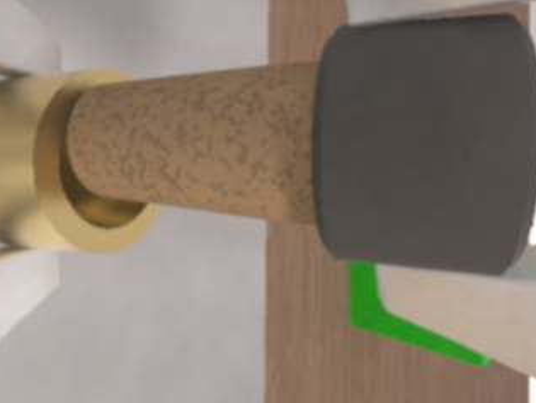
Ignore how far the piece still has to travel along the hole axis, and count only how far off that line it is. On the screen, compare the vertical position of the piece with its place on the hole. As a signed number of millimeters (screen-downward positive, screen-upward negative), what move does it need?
+2.7 mm
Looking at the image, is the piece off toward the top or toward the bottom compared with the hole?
It's off toward the top of the image.
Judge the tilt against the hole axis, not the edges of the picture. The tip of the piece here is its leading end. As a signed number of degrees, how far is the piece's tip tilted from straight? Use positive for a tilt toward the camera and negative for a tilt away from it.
+3°
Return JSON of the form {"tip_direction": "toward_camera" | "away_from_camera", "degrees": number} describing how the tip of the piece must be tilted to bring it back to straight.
{"tip_direction": "away_from_camera", "degrees": 3}
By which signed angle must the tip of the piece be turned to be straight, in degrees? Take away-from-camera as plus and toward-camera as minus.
+3°
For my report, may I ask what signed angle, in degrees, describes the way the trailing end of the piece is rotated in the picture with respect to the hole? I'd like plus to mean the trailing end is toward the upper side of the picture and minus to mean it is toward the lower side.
-2°
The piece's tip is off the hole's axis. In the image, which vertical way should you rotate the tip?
Down
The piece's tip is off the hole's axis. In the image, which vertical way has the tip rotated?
Up
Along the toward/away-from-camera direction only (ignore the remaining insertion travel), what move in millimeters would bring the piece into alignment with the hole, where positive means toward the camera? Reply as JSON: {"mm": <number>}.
{"mm": -1.2}
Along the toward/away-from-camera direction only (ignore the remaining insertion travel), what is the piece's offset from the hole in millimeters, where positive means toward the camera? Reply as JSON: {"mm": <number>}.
{"mm": 1.2}
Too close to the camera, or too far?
Too close.
